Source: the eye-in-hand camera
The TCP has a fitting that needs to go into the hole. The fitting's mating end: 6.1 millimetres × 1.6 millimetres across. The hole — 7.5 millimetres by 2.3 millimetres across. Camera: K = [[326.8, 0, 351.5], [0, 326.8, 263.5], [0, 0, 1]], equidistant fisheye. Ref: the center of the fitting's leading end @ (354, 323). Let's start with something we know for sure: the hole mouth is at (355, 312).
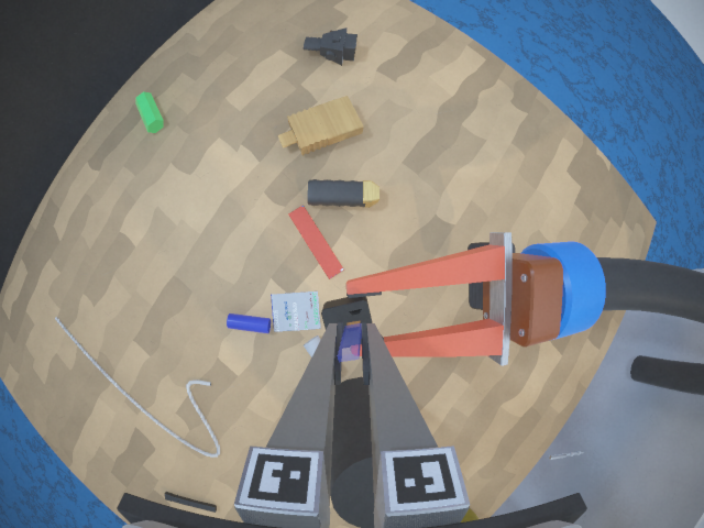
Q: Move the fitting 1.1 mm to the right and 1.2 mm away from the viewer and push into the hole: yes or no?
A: No. Tilt the fitting's tail end 4.1 degrees to the right, pivoting on its tip. Then make that move, and push it straight in.

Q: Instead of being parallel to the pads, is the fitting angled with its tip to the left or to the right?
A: right

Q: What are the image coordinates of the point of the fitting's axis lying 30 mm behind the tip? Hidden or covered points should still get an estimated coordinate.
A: (349, 349)

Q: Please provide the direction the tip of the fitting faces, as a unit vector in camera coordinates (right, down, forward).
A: [0.06, -0.15, 0.99]

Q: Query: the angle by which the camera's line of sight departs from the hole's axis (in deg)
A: 16.3 degrees

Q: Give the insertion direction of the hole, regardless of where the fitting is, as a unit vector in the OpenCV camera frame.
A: [-0.01, -0.13, 0.99]

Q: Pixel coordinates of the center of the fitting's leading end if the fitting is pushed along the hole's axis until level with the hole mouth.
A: (353, 310)

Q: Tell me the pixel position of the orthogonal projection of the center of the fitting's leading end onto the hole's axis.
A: (356, 325)
